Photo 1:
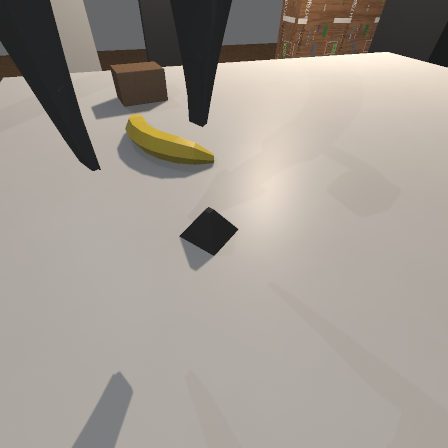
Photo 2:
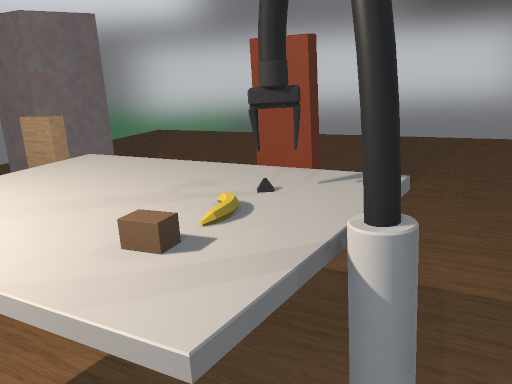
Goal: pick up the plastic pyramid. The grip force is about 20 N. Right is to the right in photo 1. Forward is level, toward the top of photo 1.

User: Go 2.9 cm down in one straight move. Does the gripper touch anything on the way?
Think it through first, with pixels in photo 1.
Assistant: Path of the gripper's tip: (151, 141) to (160, 188)
Height above the table: 7.5 cm to 4.6 cm
Nothing is in the way.
Answer: No
